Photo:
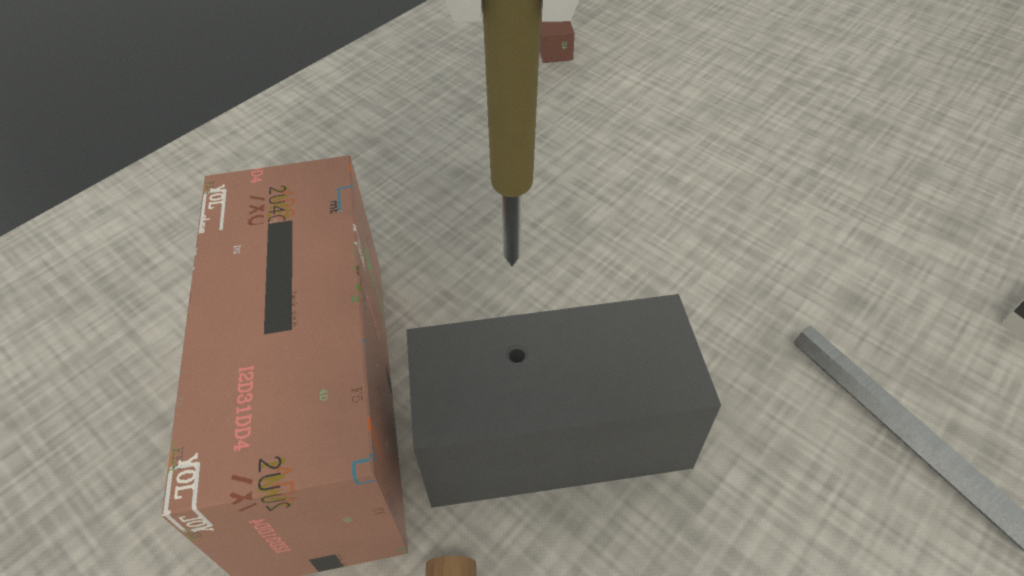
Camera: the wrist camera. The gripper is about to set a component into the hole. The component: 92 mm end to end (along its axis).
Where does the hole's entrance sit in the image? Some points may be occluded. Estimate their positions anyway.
[516, 353]

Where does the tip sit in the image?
[511, 265]

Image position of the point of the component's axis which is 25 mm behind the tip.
[511, 208]

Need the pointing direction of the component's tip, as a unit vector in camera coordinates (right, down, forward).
[0.00, 0.44, 0.90]

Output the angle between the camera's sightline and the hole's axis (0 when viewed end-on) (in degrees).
33

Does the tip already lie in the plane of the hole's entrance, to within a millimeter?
No

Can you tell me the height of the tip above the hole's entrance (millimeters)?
34

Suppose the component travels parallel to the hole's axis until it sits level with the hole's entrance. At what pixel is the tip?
[514, 344]

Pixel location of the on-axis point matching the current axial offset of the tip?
[514, 275]

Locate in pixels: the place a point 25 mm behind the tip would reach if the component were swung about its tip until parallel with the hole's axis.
[509, 188]

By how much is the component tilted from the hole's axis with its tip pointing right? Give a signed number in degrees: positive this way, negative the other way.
-1

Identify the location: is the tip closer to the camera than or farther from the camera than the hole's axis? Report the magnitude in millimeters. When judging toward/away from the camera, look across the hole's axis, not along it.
3 mm farther

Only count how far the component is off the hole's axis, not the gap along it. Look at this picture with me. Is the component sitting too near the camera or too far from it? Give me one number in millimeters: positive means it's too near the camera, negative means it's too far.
-3 mm

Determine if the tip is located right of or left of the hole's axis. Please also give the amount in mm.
1 mm left

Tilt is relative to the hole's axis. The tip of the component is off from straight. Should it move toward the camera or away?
toward

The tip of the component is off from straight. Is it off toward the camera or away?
away
